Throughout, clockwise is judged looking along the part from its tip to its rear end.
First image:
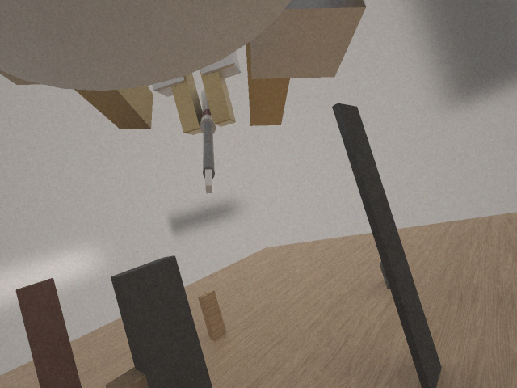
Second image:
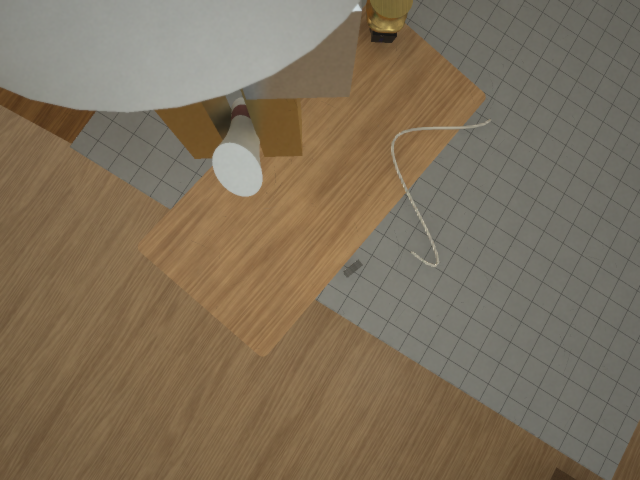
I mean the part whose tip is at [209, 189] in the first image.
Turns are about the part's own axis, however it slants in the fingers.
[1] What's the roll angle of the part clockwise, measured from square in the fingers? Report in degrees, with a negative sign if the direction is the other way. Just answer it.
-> +21
